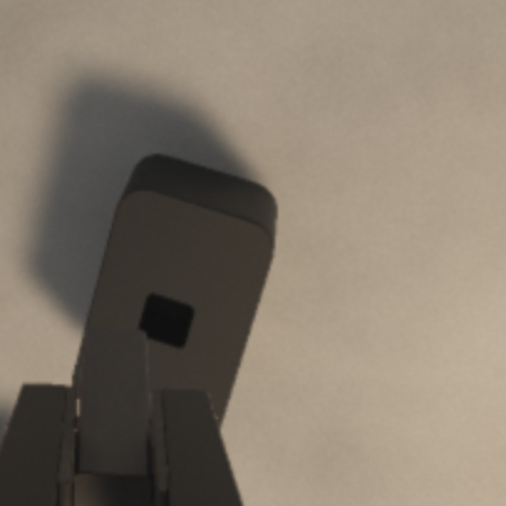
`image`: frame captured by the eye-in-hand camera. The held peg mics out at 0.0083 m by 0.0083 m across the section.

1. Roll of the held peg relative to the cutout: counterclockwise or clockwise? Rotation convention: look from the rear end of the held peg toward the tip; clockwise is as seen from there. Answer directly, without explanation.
counterclockwise
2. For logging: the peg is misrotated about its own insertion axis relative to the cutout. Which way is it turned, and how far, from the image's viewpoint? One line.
counterclockwise 13.0 degrees
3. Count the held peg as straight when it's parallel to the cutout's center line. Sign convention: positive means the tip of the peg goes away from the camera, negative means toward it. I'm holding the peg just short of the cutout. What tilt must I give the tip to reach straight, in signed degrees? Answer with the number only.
-4.8
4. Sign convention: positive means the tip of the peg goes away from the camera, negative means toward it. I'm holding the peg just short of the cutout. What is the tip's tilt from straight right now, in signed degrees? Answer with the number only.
4.8
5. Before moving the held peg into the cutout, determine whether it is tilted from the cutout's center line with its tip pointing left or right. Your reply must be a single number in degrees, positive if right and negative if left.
-8.9
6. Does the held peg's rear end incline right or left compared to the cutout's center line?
right
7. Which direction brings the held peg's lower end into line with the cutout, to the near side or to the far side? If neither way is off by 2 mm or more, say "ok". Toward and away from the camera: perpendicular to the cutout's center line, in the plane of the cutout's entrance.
far side
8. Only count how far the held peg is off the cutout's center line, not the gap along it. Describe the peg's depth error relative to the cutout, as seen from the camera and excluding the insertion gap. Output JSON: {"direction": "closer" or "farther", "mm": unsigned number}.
{"direction": "closer", "mm": 24.0}
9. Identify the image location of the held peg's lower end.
(114, 358)
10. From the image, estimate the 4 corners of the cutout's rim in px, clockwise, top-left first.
(147, 291), (196, 307), (184, 350), (136, 334)
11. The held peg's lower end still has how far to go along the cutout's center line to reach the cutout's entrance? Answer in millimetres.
56.1 mm
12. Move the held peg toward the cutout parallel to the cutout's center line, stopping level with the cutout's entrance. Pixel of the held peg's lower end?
(169, 197)
